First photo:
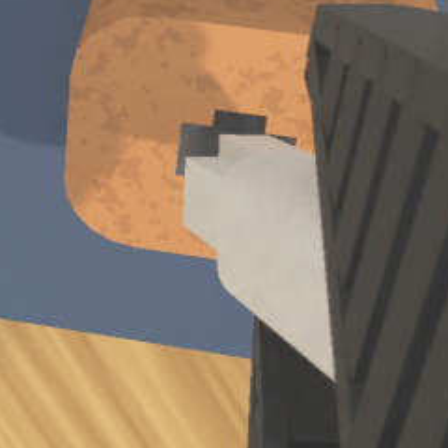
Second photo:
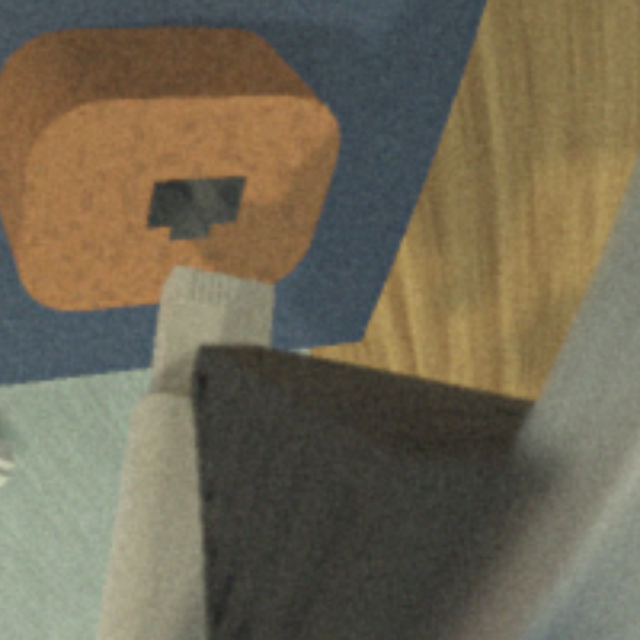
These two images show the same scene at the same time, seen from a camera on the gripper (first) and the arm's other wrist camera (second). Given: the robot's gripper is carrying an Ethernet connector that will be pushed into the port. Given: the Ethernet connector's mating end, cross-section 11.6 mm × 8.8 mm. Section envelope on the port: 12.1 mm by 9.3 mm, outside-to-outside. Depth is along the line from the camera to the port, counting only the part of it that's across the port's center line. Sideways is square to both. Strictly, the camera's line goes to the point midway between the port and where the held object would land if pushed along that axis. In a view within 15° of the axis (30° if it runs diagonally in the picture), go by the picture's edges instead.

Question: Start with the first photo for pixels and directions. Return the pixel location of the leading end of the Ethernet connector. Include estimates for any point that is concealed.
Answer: [240, 190]

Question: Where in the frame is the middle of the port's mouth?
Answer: [234, 156]

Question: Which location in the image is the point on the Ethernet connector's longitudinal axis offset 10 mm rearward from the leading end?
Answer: [278, 212]

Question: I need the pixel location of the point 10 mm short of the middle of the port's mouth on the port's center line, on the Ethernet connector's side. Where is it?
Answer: [229, 216]

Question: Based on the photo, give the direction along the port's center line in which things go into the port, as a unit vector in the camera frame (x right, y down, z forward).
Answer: [0.18, -0.50, 0.85]

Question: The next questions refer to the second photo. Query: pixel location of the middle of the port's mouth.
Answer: [196, 202]

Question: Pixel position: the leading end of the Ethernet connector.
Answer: [217, 284]

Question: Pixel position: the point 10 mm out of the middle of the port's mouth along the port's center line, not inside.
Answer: [227, 254]

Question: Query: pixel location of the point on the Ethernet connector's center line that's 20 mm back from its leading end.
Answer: [198, 455]

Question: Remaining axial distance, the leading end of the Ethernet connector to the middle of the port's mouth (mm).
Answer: 10.5 mm

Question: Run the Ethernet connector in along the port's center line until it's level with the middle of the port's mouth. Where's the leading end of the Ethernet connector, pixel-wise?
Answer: [186, 228]

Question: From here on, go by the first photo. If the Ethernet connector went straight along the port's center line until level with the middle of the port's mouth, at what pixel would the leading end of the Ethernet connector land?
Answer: [244, 128]

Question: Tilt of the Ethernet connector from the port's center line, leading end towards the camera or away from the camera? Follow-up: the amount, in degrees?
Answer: 28 deg away

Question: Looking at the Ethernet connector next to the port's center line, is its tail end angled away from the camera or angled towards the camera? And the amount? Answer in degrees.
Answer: 28 deg towards

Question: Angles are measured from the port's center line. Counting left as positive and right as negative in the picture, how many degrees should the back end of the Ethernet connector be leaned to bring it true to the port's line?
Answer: 20°

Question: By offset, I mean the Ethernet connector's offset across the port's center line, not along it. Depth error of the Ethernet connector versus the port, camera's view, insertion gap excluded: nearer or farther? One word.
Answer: nearer

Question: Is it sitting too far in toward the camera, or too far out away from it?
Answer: Too far in toward the camera
